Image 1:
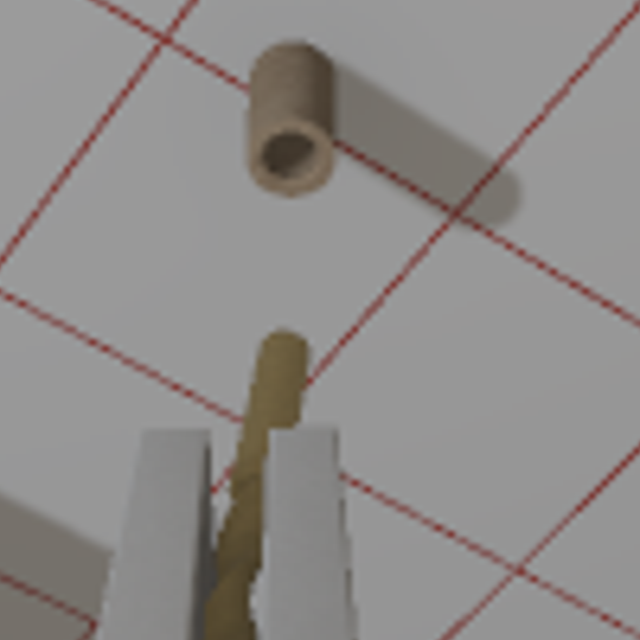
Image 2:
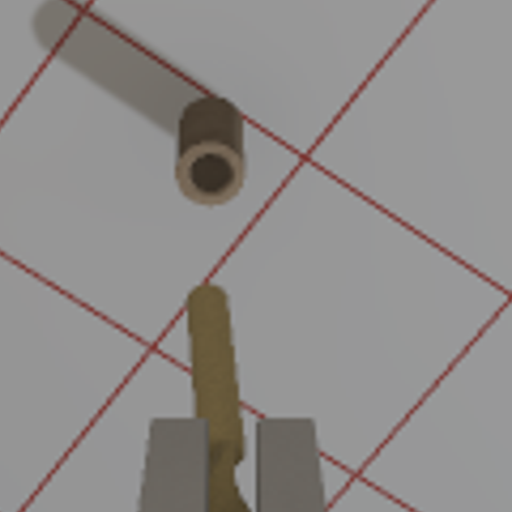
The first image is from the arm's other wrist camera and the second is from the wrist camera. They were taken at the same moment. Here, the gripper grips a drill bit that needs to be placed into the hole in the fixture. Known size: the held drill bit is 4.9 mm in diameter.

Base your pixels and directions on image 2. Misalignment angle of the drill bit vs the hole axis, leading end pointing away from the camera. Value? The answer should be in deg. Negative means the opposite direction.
-8
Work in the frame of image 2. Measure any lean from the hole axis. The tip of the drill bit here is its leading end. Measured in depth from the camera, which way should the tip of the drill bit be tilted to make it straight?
Away from the camera
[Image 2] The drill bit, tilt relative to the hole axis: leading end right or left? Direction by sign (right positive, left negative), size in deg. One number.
-5
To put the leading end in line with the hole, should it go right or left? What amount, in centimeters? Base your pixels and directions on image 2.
0.0 cm
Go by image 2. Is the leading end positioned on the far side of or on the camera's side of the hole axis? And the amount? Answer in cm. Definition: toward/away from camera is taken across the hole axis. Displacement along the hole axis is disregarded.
0.0 cm
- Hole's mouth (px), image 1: [290, 158]
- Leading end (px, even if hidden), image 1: [285, 350]
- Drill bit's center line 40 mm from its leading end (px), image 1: [237, 593]
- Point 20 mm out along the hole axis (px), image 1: [288, 266]
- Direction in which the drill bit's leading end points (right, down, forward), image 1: [0.10, -0.49, 0.87]
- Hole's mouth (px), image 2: [210, 174]
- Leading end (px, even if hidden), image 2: [206, 298]
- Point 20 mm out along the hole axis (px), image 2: [208, 243]
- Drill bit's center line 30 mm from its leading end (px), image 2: [225, 489]
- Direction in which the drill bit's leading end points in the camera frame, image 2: [-0.08, -0.43, 0.90]
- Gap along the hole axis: 3.4 cm
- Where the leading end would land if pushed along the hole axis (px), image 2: [210, 173]
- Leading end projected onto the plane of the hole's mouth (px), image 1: [290, 159]
